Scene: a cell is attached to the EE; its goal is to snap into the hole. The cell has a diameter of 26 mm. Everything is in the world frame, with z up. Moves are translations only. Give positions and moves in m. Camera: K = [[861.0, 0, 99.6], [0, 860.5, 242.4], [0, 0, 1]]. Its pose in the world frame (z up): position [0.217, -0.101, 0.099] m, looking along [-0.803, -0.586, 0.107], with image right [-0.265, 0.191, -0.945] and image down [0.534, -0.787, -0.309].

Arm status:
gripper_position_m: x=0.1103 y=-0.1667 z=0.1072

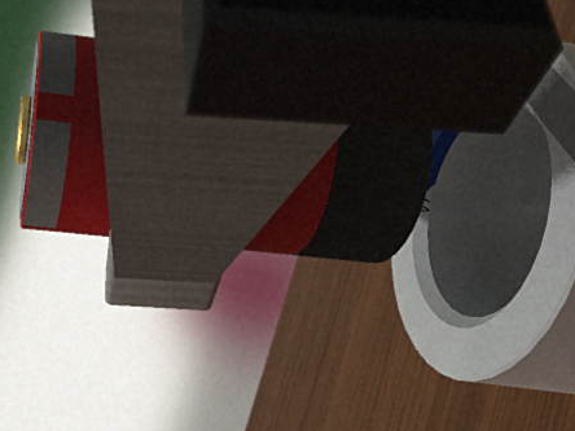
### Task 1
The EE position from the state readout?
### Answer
x=0.1103 y=-0.1667 z=0.1072
